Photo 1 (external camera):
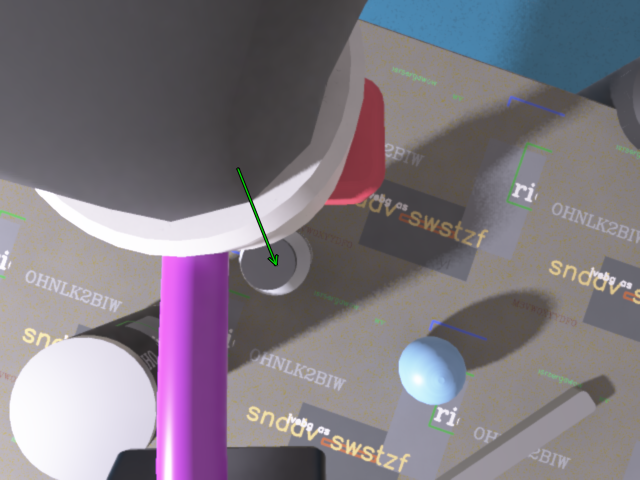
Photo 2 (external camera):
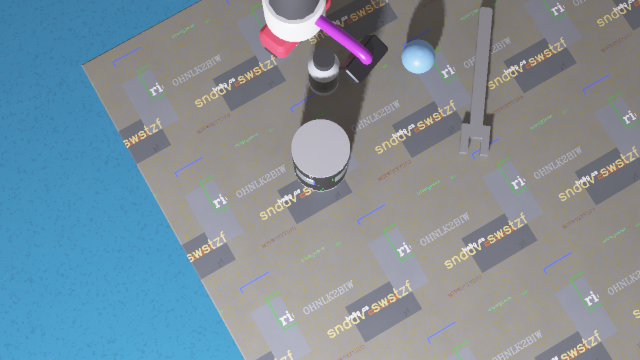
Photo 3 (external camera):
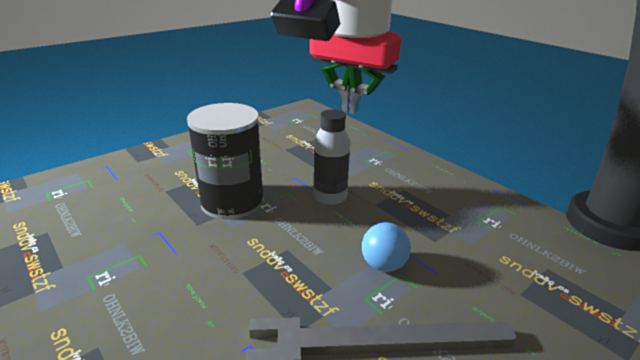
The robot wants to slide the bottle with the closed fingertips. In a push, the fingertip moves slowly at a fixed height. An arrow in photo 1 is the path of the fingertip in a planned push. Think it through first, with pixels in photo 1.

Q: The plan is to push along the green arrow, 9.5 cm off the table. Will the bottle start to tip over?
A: Center of mass: (279, 258)
Path: (238, 168) to (275, 264)
The push is 9.5 cm up, and the edge of the base is 2.1 cm past the center of mass.
Tipping takes table friction over about 0.2, and most tables have more.
Answer: Yes.
